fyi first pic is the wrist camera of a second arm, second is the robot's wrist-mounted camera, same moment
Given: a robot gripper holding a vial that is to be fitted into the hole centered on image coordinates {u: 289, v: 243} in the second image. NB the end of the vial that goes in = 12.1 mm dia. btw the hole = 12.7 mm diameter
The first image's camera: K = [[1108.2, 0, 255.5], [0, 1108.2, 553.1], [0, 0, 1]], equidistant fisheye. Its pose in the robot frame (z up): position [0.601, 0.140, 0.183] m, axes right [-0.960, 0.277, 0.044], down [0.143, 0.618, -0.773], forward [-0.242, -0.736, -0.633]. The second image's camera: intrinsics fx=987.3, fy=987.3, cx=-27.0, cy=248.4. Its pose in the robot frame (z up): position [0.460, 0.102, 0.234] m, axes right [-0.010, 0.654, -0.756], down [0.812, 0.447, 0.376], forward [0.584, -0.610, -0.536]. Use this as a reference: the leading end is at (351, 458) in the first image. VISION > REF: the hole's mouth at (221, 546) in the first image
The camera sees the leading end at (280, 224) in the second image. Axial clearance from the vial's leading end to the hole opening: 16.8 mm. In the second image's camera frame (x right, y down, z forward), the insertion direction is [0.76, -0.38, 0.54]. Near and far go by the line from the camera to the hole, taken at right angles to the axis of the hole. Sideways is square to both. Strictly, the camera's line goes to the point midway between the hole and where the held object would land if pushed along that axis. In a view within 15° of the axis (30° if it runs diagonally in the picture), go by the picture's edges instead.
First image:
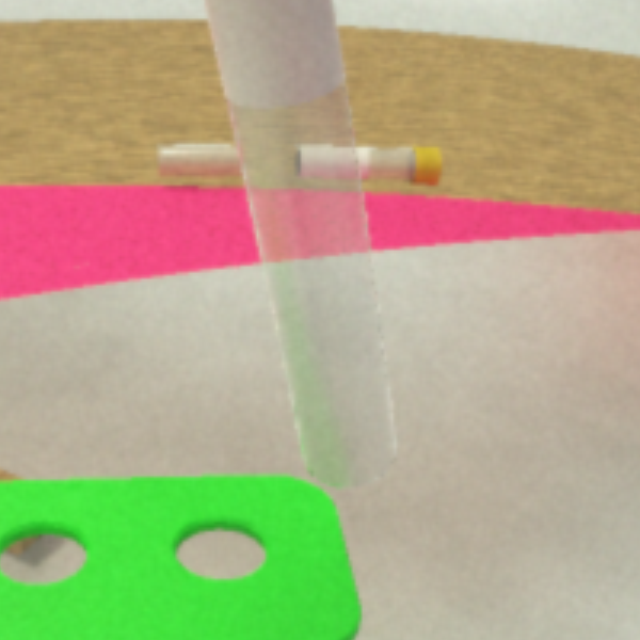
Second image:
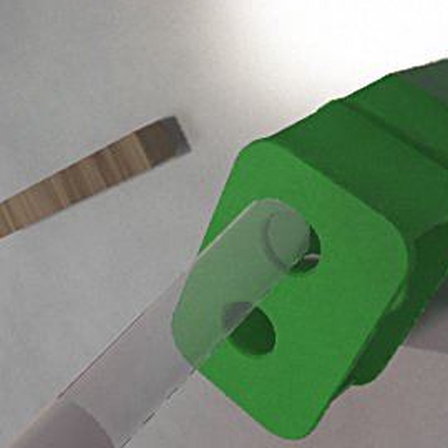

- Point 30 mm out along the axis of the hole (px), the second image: (190, 307)
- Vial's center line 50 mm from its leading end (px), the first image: (287, 99)
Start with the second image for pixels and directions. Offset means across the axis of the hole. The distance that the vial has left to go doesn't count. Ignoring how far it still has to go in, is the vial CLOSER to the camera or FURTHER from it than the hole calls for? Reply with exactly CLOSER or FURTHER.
CLOSER
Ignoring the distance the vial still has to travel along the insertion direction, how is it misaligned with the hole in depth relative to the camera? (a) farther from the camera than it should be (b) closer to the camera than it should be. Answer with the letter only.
b
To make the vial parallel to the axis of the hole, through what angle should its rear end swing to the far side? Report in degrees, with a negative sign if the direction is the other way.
-10
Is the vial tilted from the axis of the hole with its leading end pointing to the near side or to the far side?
Near side
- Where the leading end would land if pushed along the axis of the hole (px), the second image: (336, 190)
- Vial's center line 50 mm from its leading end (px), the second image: (91, 420)
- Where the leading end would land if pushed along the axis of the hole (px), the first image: (339, 559)
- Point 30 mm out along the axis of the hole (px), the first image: (227, 356)
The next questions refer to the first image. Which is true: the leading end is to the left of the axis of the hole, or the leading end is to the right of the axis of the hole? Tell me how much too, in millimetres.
Right, 16.3 mm
